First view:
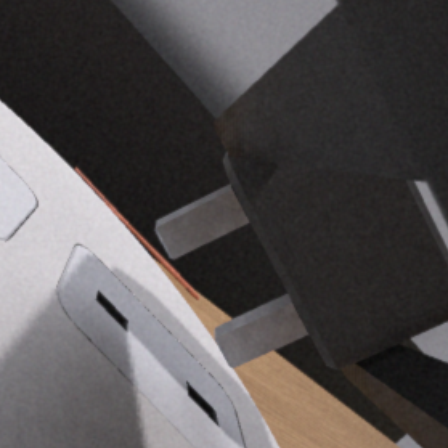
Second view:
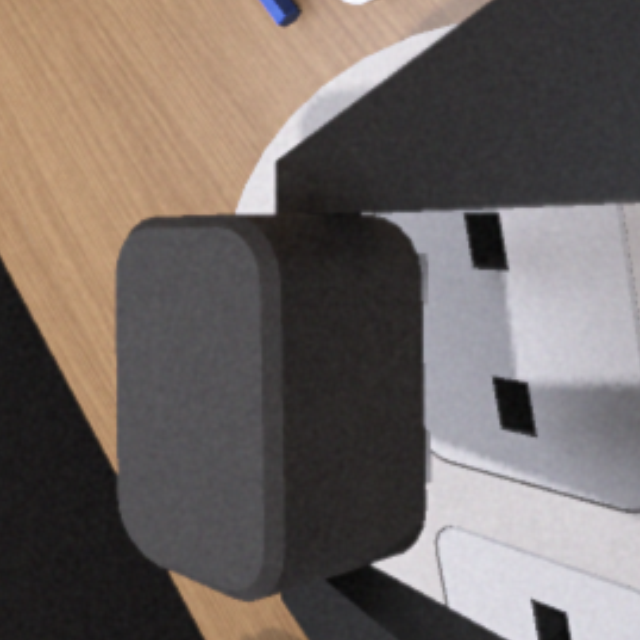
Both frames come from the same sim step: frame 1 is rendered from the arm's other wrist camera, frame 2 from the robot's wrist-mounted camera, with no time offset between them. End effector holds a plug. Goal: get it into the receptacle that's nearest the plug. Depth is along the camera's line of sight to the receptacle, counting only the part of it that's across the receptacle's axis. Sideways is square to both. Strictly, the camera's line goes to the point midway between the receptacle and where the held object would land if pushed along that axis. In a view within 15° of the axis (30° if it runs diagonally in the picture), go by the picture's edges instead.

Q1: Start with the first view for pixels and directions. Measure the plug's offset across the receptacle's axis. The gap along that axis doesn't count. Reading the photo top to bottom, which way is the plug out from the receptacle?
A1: Toward the top

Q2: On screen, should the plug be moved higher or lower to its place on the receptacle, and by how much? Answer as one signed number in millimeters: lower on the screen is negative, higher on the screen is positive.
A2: -3.7 mm

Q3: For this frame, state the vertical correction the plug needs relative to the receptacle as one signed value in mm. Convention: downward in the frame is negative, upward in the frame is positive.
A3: -3.7 mm

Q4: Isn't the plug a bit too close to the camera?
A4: No

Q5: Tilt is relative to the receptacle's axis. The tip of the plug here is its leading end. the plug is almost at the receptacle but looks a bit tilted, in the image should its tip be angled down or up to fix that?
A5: its tip should be angled down.

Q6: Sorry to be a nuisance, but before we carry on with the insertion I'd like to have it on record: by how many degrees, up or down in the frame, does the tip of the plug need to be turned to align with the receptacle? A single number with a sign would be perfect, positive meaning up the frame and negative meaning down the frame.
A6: -16°
